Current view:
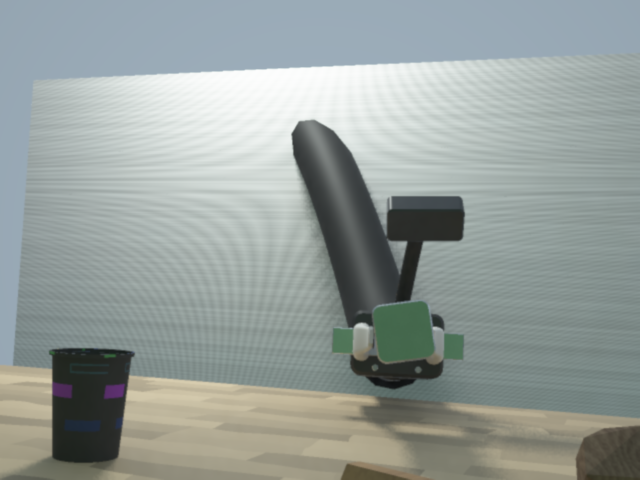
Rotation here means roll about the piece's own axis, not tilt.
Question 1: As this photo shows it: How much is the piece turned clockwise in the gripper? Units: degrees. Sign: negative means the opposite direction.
-10
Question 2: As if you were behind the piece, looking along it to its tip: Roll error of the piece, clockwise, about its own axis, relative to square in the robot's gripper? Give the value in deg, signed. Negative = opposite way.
+10
